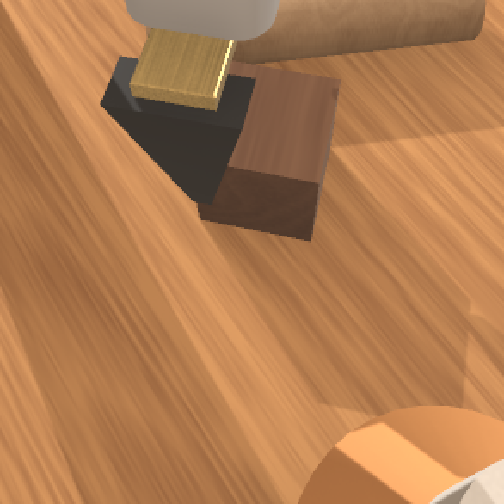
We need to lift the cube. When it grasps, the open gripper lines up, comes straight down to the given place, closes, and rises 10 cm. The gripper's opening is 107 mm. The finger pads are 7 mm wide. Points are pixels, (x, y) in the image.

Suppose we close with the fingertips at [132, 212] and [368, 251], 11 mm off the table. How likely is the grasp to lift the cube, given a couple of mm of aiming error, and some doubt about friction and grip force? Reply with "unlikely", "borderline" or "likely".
likely
